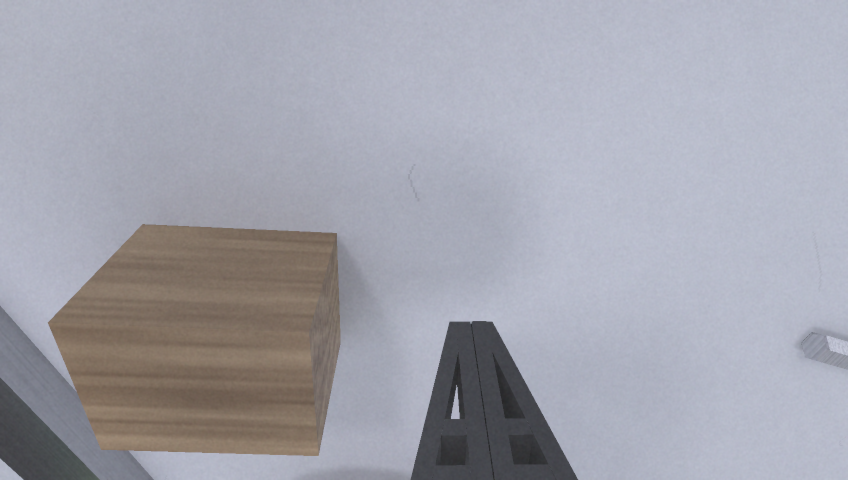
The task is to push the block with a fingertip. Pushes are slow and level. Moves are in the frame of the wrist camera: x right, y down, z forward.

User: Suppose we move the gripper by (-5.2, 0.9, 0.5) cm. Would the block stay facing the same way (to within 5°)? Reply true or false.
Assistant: true
